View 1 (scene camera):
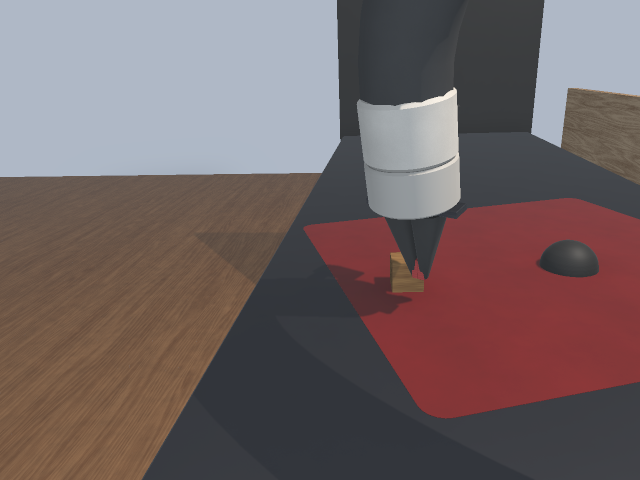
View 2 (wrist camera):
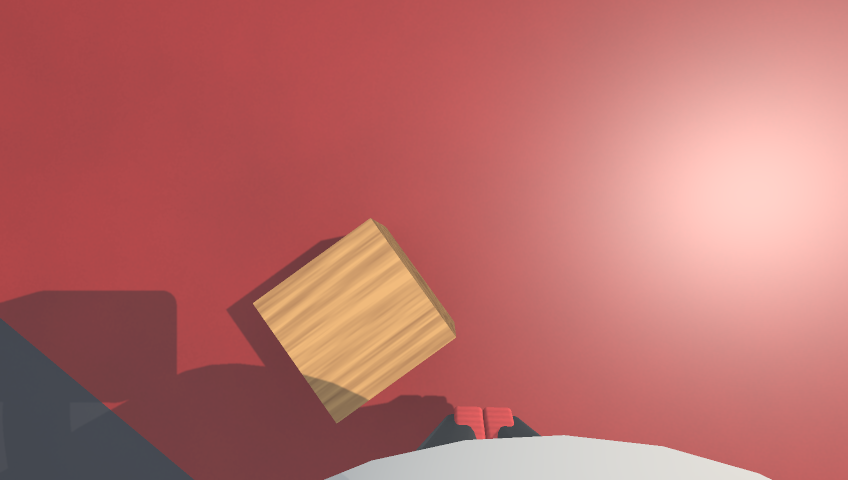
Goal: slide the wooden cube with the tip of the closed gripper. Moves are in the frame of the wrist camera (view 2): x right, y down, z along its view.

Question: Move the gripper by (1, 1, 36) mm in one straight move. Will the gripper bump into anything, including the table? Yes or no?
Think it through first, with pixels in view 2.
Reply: Path of the gripper's tip: (482, 423) to (473, 386)
Height above the table: 24 mm to -12 mm
After 23 mm, a finger hits the table at (456, 410).
Answer: Yes
